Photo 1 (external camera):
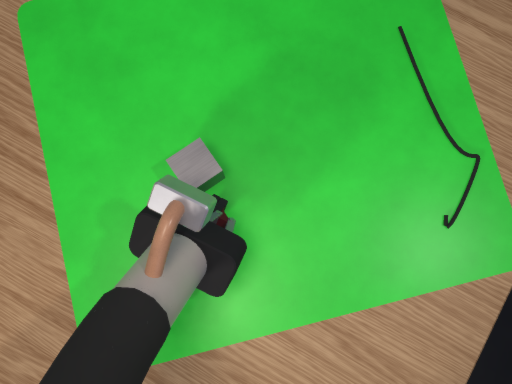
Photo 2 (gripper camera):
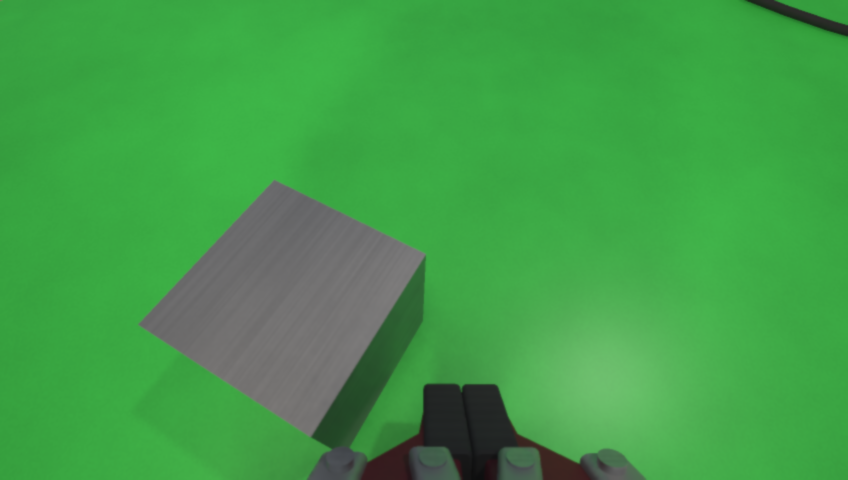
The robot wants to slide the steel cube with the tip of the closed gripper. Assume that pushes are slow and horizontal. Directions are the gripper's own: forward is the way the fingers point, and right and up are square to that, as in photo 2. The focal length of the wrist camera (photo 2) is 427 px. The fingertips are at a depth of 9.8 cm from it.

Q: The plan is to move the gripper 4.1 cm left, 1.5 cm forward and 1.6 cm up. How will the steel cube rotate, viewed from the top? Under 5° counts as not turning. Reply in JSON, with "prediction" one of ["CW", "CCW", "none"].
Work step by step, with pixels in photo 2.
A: The push goes from [459, 433] to [296, 337].
In photo 2, it goes mostly left.
The center of mass is at [310, 322]. Projected to the push's height, it's at [316, 332].
The push's line passes below the center of mass.
Pushing left, below the center of mass, turns it clockwise.
Answer: {"prediction": "CW"}

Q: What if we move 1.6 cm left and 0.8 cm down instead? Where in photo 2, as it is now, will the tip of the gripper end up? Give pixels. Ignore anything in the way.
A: [389, 462]

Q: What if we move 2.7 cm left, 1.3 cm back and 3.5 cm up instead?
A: [322, 307]
